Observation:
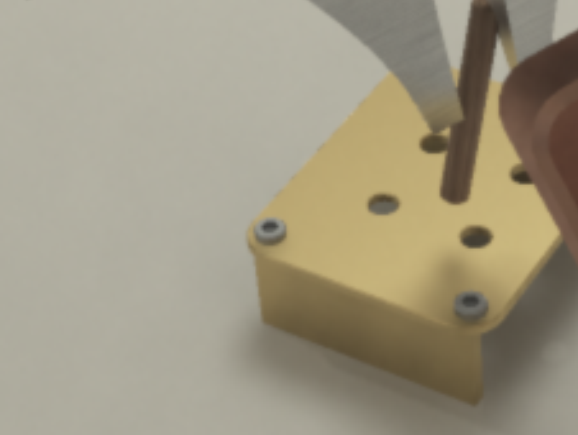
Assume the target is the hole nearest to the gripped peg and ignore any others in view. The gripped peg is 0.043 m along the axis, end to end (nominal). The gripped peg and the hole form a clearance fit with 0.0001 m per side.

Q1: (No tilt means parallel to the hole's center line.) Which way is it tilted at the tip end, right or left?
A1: left
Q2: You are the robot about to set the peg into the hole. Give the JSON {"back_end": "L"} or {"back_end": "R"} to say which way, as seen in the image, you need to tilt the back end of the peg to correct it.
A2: {"back_end": "L"}
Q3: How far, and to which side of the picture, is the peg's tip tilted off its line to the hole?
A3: 10.7° to the left
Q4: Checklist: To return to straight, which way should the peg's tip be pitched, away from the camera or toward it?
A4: The tip should be pitched 5.5° away from the camera.
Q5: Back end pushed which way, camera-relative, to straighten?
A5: Toward the camera.
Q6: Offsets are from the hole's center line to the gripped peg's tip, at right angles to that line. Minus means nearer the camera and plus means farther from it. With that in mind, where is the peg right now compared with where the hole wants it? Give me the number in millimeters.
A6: -1 mm
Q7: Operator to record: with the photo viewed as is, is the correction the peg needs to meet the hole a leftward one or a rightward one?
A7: Rightward
